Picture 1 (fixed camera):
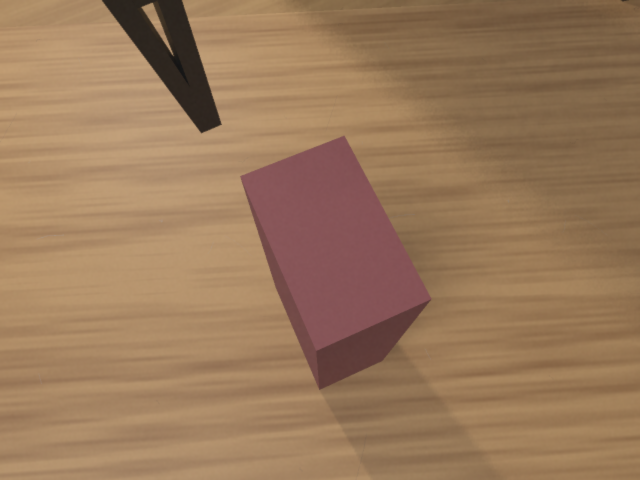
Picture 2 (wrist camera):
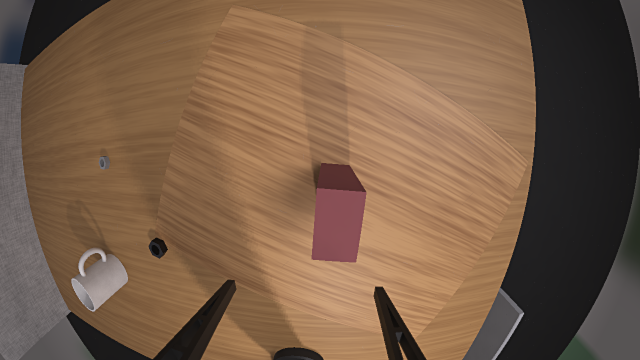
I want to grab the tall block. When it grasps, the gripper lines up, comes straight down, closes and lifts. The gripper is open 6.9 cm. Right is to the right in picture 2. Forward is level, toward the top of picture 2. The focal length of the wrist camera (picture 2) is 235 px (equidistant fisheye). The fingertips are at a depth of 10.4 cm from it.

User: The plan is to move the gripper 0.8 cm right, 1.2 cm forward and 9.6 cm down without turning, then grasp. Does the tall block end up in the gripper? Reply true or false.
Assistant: true

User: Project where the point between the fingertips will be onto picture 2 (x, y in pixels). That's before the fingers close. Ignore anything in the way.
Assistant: (323, 205)

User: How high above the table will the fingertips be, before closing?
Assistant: 6.5 cm
